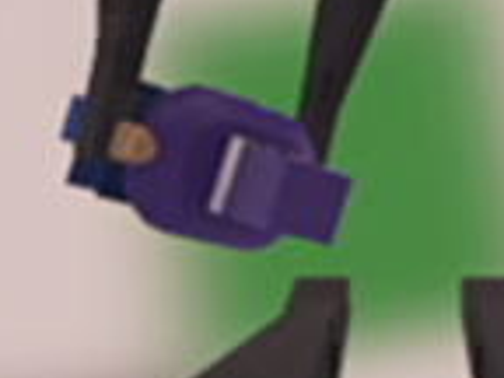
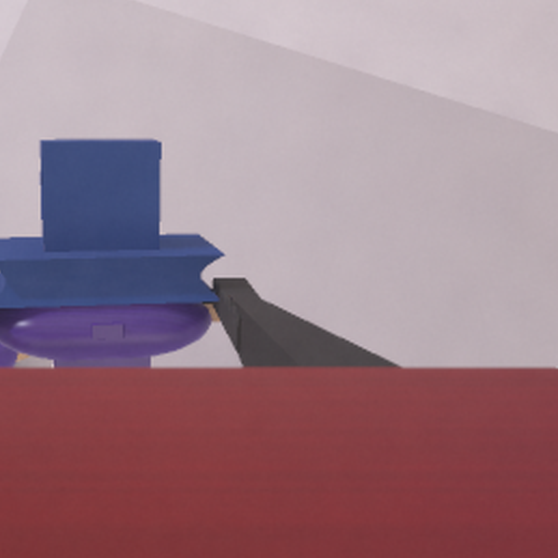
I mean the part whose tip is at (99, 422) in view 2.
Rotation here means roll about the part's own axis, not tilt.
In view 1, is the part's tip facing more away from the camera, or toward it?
toward
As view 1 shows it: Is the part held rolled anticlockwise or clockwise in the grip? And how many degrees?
clockwise, 6.5°
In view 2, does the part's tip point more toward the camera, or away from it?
away
